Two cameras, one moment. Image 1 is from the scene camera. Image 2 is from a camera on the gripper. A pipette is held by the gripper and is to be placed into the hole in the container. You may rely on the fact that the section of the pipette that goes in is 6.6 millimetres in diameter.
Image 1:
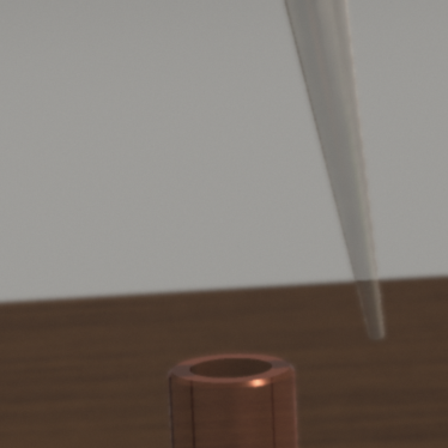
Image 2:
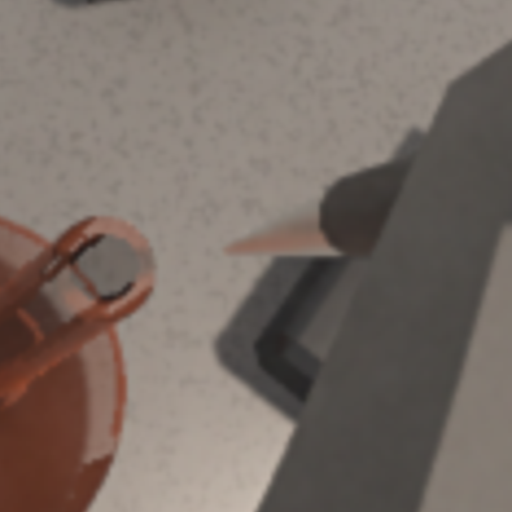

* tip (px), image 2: [229, 248]
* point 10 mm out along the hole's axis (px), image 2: [137, 243]
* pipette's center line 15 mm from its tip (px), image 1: [348, 177]
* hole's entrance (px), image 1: [230, 367]
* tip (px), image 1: [377, 336]
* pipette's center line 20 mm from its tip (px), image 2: [279, 235]
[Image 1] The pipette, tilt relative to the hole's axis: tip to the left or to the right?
right
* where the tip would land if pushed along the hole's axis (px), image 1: [377, 358]
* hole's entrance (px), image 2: [105, 267]
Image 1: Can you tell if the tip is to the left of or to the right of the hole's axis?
right
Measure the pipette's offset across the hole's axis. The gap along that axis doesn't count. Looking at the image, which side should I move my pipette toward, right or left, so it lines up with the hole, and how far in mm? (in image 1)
Left, 12.6 mm
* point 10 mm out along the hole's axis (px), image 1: [225, 255]
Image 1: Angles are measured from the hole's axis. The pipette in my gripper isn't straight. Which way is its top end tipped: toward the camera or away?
Toward the camera.
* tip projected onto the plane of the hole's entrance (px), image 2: [222, 253]
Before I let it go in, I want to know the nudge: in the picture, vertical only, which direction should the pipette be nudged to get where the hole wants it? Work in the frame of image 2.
Down
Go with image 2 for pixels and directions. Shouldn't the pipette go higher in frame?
No
